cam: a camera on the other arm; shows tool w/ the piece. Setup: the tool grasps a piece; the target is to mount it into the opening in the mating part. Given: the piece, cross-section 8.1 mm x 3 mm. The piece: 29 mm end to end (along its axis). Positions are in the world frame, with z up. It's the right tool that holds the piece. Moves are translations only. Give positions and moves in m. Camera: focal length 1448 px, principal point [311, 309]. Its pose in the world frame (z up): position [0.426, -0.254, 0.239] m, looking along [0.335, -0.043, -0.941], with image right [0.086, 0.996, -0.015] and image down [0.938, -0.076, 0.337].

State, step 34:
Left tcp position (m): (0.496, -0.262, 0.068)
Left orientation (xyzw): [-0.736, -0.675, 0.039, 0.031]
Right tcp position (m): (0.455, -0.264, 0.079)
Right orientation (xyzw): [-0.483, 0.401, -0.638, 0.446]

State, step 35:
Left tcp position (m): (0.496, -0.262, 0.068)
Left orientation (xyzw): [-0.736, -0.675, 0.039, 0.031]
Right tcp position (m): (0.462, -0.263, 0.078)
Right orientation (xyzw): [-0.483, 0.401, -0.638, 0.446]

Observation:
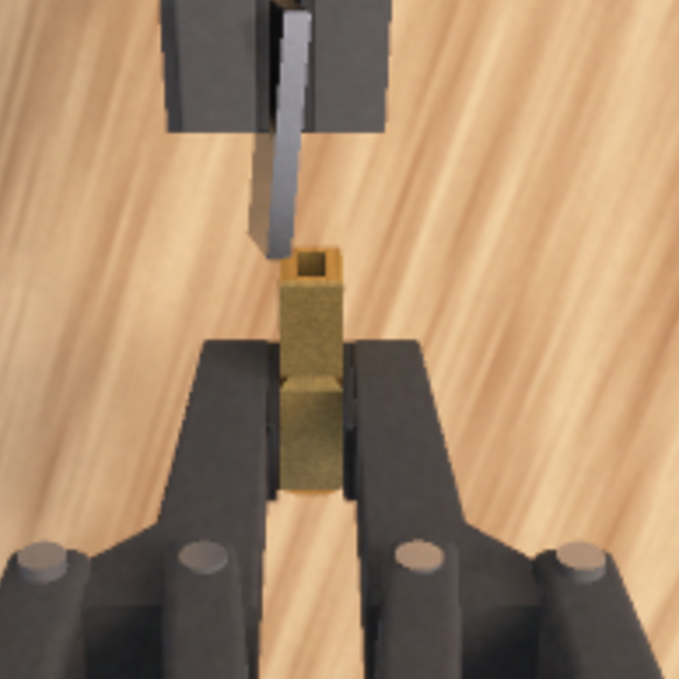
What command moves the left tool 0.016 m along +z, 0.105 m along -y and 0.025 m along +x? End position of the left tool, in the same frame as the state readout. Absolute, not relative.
(0.521, -0.367, 0.084)
